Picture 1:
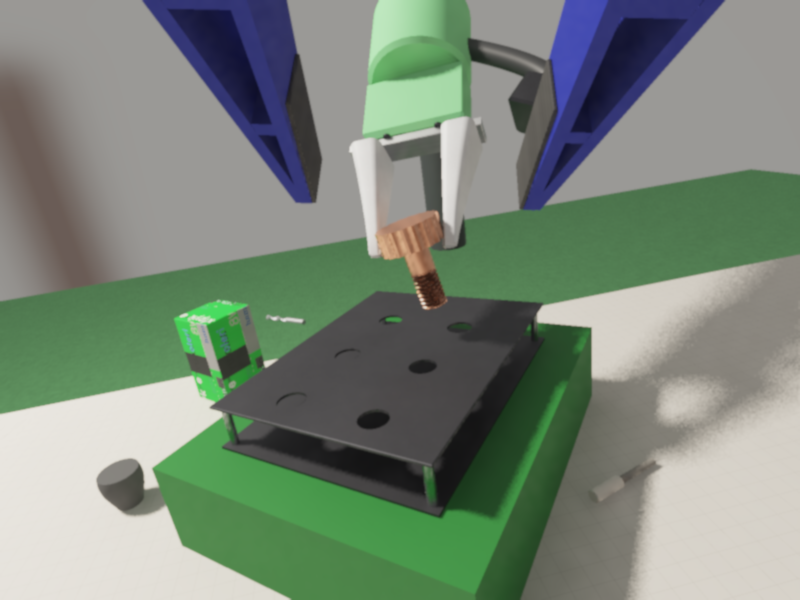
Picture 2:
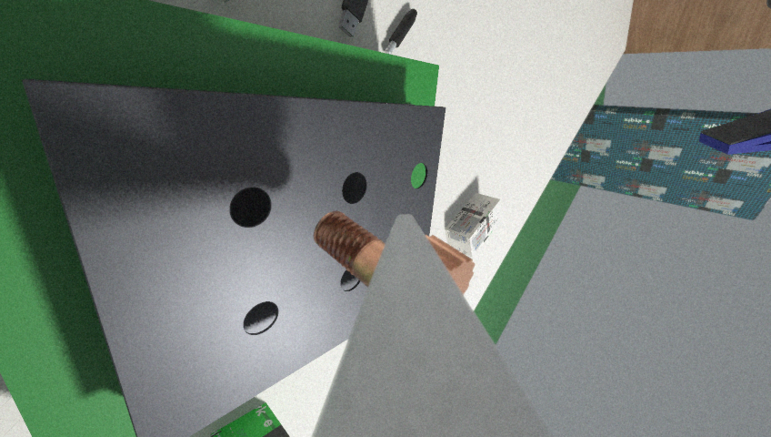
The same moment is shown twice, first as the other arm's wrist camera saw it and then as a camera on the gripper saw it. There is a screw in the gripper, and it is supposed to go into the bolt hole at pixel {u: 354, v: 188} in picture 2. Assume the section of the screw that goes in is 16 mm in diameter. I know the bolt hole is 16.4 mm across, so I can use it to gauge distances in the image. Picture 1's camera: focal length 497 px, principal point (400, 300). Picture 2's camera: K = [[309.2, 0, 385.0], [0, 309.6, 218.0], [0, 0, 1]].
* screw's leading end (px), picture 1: (435, 304)
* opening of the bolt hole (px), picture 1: (422, 366)
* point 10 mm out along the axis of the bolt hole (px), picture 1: (420, 350)
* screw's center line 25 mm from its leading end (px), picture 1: (421, 266)
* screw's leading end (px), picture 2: (329, 227)
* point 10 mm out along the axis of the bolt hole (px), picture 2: (368, 192)
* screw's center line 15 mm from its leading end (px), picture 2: (355, 248)
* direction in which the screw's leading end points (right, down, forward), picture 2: [-0.72, -0.47, 0.50]
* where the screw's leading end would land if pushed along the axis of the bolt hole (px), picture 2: (296, 210)
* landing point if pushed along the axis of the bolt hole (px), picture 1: (439, 339)

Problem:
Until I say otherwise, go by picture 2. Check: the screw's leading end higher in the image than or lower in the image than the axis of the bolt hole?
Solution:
lower

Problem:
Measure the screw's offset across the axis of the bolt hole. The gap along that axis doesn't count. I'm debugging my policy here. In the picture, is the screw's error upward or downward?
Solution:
Downward

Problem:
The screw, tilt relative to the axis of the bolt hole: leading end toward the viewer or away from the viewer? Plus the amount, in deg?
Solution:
toward, 9 deg

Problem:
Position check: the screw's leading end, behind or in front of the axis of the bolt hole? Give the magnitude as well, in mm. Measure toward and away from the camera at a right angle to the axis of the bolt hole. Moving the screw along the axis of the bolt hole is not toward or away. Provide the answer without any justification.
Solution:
in front, 26.7 mm

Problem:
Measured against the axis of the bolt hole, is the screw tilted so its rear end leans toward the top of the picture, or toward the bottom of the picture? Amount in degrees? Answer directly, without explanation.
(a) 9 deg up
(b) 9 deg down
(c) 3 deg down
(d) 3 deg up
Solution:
b
